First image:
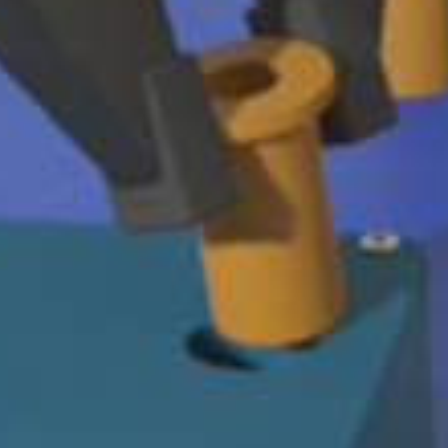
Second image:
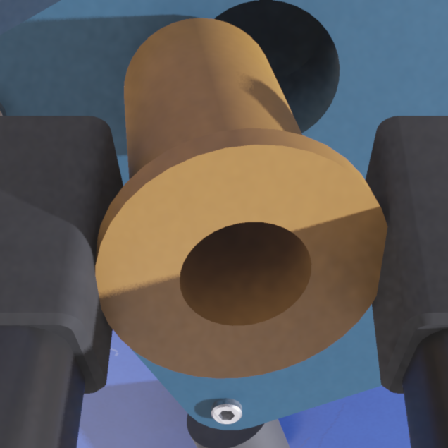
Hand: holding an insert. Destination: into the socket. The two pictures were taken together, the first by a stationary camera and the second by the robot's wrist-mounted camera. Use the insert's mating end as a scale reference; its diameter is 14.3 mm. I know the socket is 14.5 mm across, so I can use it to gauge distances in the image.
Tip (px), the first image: [279, 309]
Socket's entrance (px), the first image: [251, 342]
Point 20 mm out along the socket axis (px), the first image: [241, 165]
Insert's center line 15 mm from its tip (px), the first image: [258, 187]
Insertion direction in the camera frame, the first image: [0.08, 0.96, 0.25]
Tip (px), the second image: [199, 93]
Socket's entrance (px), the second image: [264, 76]
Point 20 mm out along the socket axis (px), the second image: [270, 191]
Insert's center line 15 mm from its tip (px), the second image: [220, 174]
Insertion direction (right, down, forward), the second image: [0.00, -0.64, 0.77]
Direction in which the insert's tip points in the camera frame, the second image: [-0.16, -0.62, 0.76]
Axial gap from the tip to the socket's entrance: 1 mm
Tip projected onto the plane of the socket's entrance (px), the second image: [200, 87]
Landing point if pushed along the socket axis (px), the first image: [279, 320]
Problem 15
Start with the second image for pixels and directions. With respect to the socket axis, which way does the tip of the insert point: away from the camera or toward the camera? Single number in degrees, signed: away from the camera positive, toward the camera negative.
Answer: +1
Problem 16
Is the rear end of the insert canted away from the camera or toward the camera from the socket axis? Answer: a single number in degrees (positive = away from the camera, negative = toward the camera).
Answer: -1
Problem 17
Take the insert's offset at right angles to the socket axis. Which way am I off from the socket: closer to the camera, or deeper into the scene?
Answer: Deeper into the scene.
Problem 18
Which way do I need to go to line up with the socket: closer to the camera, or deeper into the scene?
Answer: Closer to the camera.
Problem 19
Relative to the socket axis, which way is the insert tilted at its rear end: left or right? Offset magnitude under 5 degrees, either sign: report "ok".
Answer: Right
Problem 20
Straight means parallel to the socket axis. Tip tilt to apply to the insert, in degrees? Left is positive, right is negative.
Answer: -9°
